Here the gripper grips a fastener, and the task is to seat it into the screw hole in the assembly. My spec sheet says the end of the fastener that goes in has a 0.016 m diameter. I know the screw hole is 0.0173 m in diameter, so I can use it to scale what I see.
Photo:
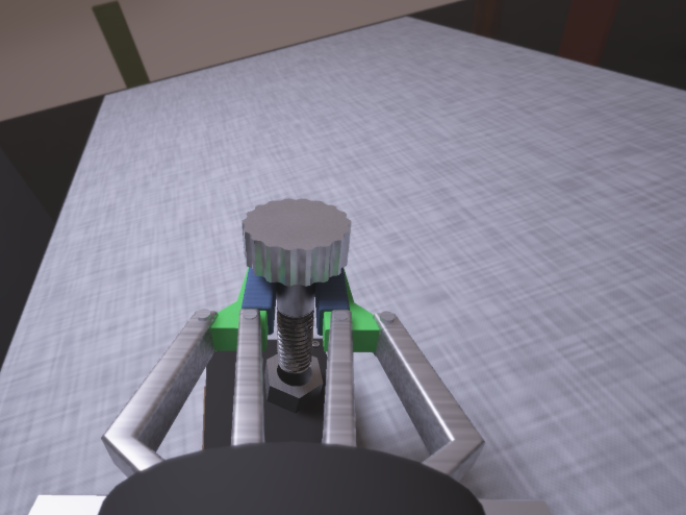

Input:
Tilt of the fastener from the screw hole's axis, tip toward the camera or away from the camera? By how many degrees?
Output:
toward, 3°
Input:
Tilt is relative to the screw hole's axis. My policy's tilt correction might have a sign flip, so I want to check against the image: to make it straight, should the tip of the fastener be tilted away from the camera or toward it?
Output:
The tip should be tilted away from the camera.
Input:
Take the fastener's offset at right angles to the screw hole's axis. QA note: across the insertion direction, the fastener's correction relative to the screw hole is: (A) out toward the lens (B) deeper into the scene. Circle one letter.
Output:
B
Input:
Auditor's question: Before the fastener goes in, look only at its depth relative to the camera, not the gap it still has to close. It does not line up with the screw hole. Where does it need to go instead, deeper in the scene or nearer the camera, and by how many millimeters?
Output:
Deeper in the scene, 3.0 mm
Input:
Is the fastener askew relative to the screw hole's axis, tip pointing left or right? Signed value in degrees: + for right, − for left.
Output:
+8
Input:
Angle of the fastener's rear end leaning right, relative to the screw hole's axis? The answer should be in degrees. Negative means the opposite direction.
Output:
-8
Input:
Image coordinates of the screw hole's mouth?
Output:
(294, 371)
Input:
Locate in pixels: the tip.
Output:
(294, 361)
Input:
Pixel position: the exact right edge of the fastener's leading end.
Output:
(310, 363)
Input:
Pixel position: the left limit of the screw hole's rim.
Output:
(277, 367)
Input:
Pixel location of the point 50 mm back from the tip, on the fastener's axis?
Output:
(296, 273)
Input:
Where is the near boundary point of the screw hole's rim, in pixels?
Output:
(291, 385)
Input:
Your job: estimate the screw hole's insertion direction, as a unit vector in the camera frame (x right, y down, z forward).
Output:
[-0.14, 0.75, 0.64]
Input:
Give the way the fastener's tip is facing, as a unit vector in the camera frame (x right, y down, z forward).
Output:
[-0.01, 0.80, 0.59]
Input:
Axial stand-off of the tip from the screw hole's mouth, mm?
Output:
11.1 mm
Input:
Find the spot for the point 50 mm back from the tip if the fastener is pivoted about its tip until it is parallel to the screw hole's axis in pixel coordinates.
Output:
(313, 280)
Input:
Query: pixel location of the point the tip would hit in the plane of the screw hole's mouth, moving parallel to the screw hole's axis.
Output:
(291, 375)
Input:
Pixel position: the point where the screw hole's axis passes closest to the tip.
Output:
(297, 356)
